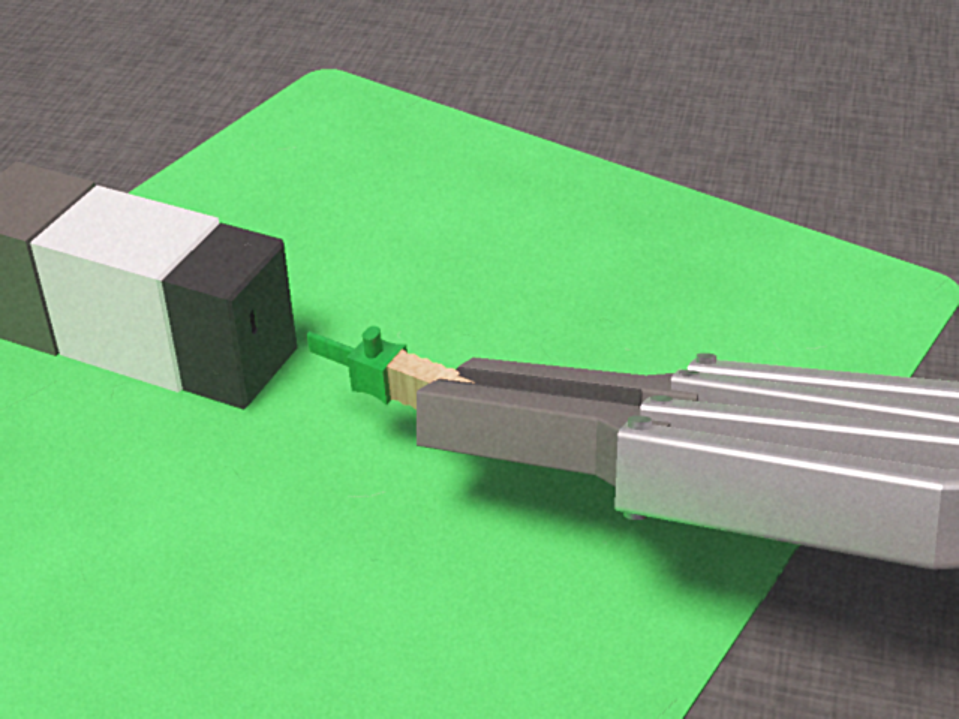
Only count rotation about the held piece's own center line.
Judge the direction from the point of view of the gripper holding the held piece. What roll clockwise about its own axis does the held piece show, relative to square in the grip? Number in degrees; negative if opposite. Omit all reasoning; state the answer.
-27
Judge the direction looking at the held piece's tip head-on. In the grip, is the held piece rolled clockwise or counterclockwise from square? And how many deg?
clockwise, 27°
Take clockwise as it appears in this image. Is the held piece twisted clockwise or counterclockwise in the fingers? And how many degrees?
counterclockwise, 27°
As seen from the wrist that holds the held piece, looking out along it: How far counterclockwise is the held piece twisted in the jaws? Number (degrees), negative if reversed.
+27
